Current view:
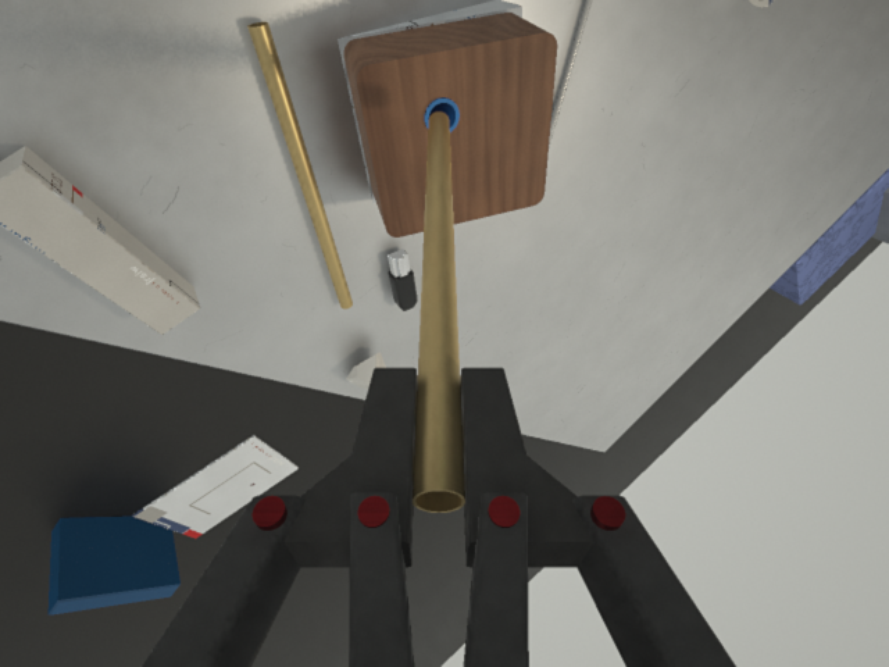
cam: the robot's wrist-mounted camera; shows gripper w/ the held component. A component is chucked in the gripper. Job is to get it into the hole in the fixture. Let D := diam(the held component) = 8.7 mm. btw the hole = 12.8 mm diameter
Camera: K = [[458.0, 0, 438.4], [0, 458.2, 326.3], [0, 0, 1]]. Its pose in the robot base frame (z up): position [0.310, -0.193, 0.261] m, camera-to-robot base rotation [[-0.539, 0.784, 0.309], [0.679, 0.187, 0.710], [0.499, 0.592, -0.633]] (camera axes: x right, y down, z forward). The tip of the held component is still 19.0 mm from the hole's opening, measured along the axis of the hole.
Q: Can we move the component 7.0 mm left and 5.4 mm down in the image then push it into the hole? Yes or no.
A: No. That move goes the wrong way. Swing the component's back end 16° right, pivoting on its tip. Move the component 7.0 mm right and 5.4 mm down in the image. Then slide it straight in.
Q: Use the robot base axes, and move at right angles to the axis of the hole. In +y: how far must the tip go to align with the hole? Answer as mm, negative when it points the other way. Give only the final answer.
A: 8.7
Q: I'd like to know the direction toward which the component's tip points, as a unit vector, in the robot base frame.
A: [-0.33, 0.37, -0.87]
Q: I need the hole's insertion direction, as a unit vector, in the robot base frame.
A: [-0.17, 0.18, -0.97]
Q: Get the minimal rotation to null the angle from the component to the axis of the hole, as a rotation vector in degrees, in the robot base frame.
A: [-12, -10, 0]
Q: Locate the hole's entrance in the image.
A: (442, 117)
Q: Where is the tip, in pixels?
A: (438, 122)
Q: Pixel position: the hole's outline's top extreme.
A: (442, 102)
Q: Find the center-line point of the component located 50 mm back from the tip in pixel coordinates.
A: (438, 179)
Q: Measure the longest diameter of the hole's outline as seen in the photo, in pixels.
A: 30 px
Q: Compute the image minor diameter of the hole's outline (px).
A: 26 px
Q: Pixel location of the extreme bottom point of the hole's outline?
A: (442, 131)
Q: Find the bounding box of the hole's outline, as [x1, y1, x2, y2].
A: [428, 102, 455, 131]
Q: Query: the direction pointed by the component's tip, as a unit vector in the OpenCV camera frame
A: [0.00, -0.70, 0.71]
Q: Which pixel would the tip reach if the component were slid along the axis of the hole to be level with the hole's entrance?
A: (427, 106)
